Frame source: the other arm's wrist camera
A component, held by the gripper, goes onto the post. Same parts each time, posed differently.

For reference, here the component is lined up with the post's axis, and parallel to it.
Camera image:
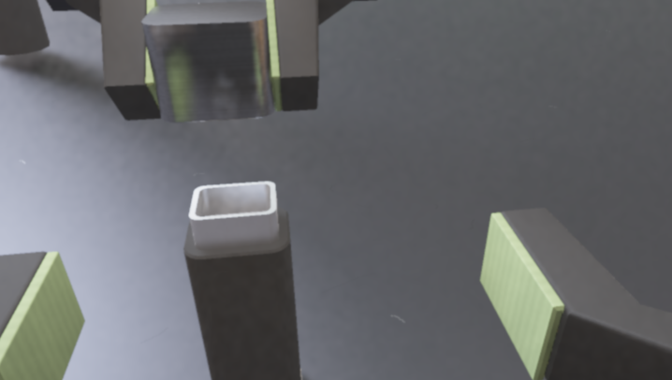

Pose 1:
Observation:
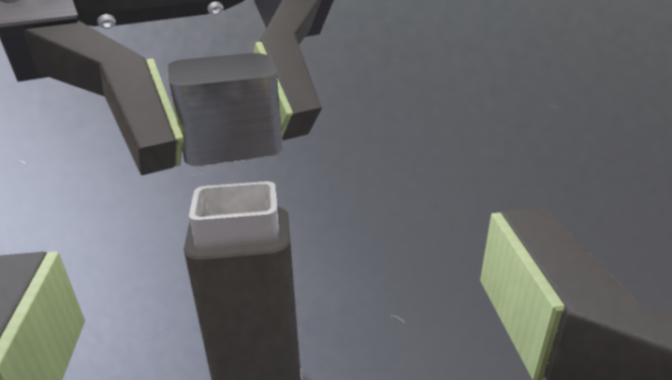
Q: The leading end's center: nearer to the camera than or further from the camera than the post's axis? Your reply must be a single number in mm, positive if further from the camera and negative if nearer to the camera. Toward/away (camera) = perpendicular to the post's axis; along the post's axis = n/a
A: 9.1
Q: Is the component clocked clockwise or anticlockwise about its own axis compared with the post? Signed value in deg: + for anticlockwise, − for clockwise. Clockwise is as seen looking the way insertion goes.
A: 9.0
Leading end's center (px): [232, 144]
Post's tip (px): [234, 199]
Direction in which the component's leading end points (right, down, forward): [0.00, 0.85, 0.53]

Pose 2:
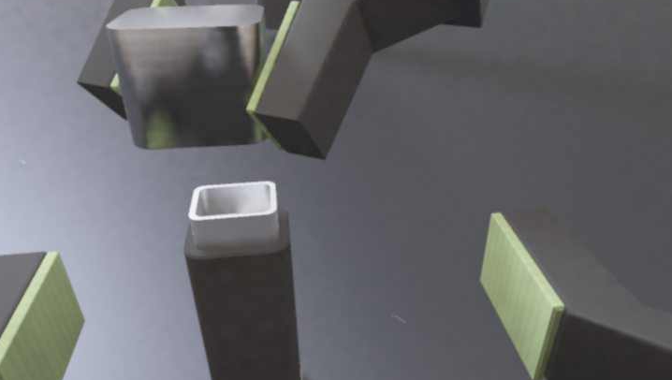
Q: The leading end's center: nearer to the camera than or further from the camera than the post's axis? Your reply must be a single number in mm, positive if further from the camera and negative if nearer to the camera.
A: -21.7
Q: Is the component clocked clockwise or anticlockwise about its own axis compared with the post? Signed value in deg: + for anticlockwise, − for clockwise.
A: -2.0
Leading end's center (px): [207, 127]
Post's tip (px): [234, 199]
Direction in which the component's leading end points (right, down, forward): [0.01, 0.87, 0.49]

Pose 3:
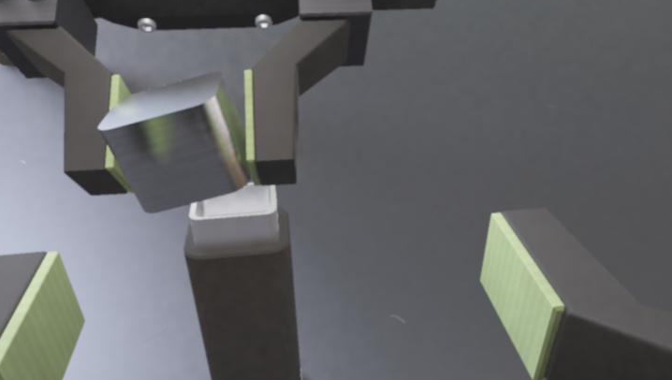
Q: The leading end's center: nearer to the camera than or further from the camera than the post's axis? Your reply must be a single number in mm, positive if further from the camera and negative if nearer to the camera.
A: -8.5
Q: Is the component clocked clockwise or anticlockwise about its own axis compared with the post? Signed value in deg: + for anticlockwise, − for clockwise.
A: -2.6
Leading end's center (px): [200, 181]
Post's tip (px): [234, 199]
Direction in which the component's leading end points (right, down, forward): [0.24, 0.82, 0.53]

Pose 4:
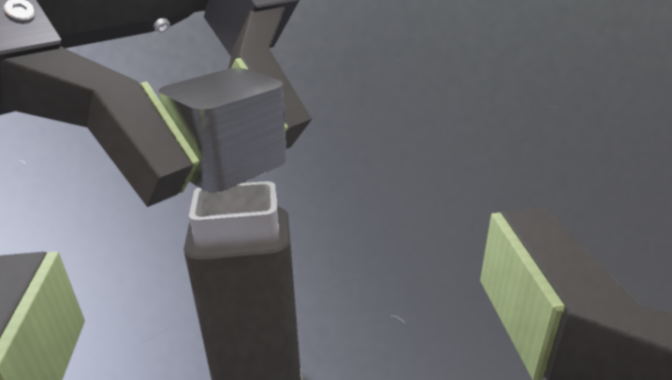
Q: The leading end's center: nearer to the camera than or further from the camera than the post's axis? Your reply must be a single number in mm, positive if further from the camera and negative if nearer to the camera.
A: 2.5
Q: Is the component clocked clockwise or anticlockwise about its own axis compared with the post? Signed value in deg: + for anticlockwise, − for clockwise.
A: 39.4
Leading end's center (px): [230, 165]
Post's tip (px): [234, 199]
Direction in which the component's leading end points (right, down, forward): [-0.02, 0.85, 0.52]

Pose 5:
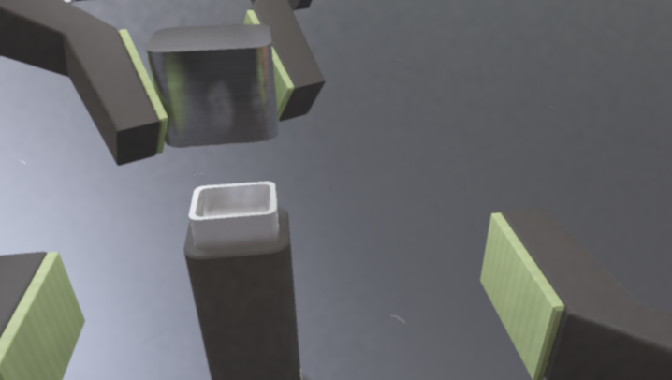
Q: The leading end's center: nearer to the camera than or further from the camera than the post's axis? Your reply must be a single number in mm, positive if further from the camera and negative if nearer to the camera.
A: -3.4
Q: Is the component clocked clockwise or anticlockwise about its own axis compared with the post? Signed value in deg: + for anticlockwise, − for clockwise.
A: 1.2
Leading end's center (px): [223, 127]
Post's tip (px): [234, 199]
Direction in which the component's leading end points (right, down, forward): [0.00, 0.85, 0.53]
